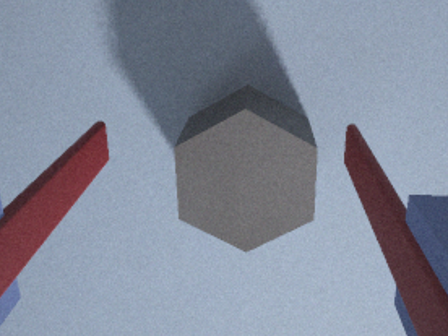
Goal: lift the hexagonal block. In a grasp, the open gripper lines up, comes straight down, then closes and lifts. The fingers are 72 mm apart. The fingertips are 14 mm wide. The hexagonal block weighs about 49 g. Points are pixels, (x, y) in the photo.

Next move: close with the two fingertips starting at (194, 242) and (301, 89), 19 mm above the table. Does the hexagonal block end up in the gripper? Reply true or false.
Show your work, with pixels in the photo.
Way in: clear.
The fingers overlap it by 9 mm from their tips.
Width at the pads: 47 mm
Once gripped, the pads press on it head-on.
Weight: about 49 g
Center of mass: (247, 165), 1 mm horizontally from the middle of where it's gripped
The pads can hold that.
Answer: true
